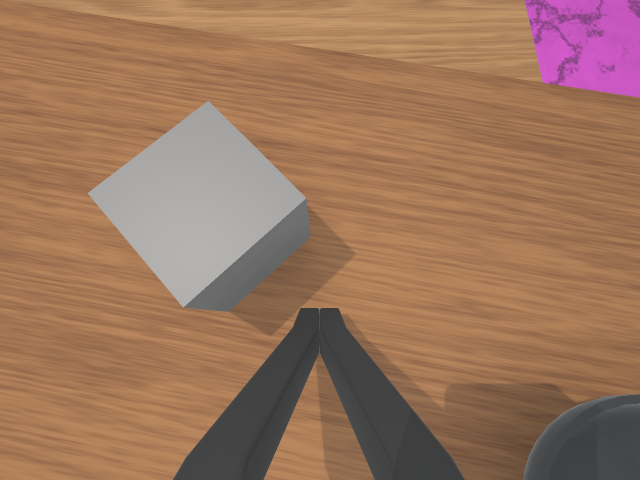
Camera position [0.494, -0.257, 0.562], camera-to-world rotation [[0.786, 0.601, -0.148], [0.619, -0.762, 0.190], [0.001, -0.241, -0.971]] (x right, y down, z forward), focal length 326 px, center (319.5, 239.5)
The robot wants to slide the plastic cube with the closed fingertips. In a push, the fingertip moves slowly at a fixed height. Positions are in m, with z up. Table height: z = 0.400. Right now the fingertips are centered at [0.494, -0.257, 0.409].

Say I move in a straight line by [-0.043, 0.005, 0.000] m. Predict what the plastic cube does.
It slides along with almost no turn.

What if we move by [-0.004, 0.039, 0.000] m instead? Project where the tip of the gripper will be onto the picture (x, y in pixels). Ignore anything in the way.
[363, 248]

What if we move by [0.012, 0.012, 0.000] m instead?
[356, 316]

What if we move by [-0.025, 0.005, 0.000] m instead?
[285, 277]

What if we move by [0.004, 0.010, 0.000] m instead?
[339, 307]

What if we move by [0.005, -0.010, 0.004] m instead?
[313, 347]
